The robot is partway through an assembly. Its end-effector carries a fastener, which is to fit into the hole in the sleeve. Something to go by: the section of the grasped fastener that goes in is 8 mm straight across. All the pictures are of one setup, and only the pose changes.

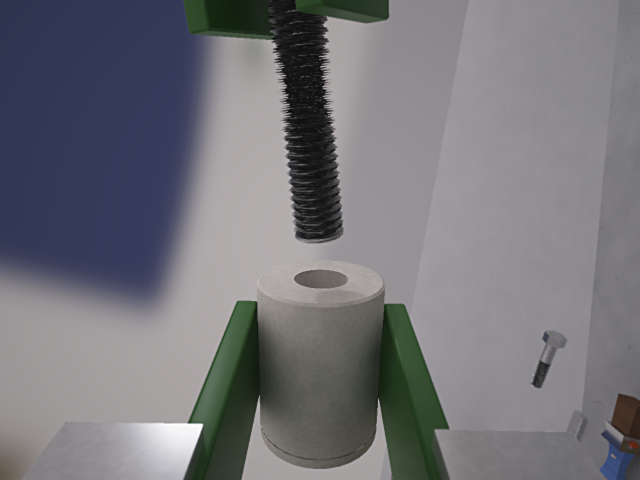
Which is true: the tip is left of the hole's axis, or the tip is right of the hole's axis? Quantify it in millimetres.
0 mm
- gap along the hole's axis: 8 mm

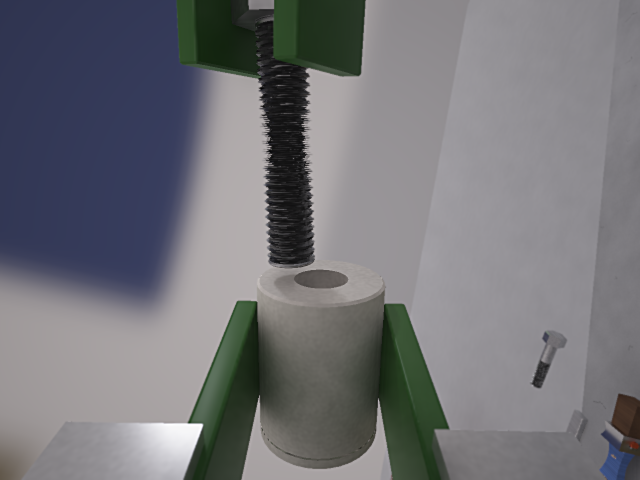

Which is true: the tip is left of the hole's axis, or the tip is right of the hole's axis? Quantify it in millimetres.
left, 5 mm
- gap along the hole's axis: 3 mm

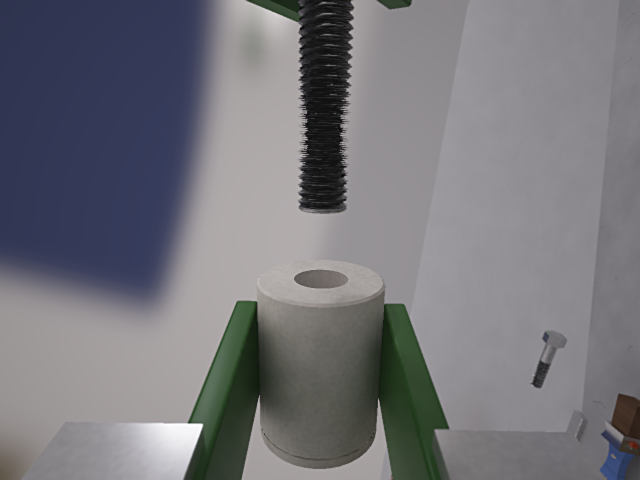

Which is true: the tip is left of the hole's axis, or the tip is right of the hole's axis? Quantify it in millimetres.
0 mm
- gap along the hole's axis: 12 mm

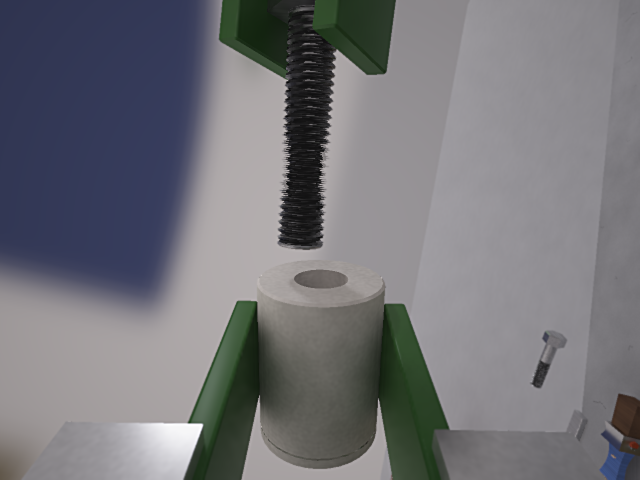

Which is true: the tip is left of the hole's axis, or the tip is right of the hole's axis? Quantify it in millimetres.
left, 4 mm
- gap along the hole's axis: 5 mm

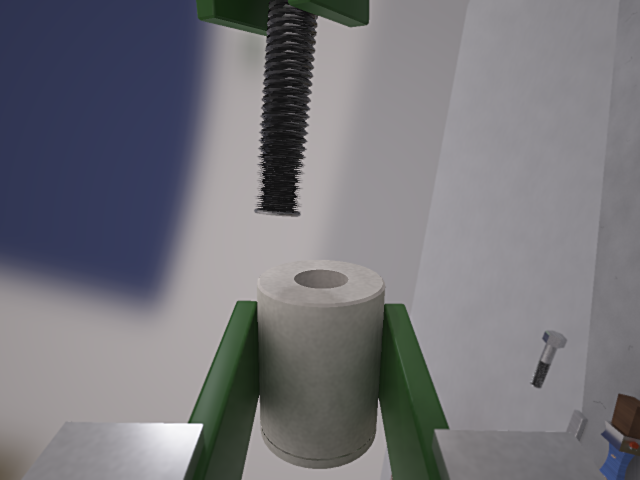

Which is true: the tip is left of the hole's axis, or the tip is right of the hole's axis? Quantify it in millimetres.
left, 7 mm
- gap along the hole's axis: 10 mm

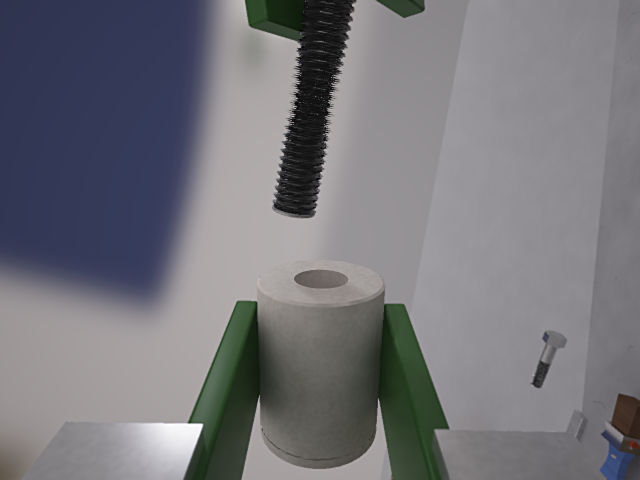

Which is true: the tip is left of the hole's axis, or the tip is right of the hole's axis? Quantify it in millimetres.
left, 5 mm
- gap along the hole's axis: 10 mm

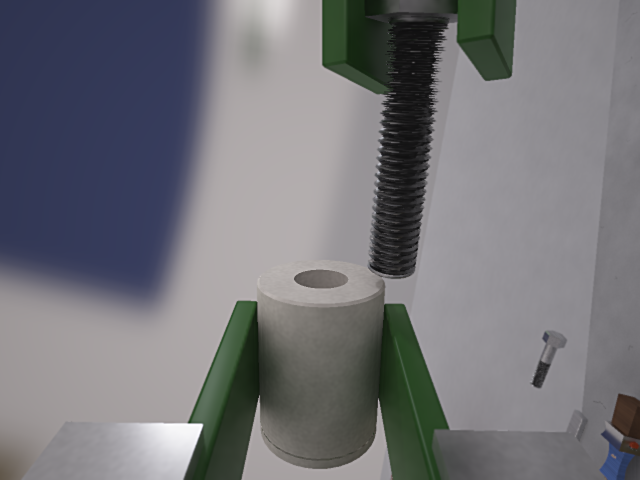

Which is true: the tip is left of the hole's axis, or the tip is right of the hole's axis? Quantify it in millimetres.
right, 11 mm
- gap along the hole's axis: 2 mm

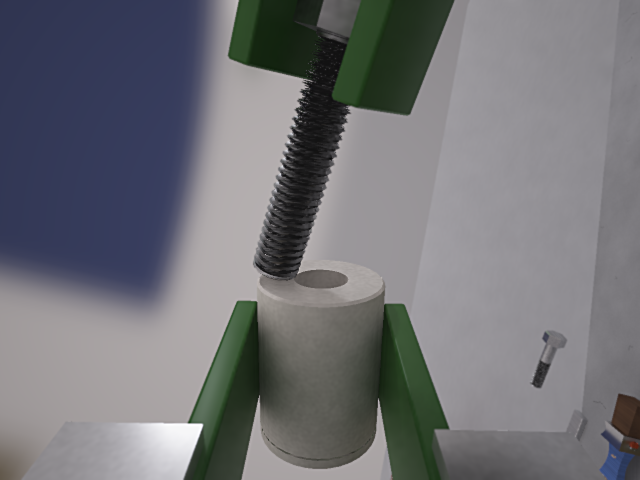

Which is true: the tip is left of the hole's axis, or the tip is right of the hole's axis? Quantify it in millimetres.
left, 8 mm
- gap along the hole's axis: 1 mm
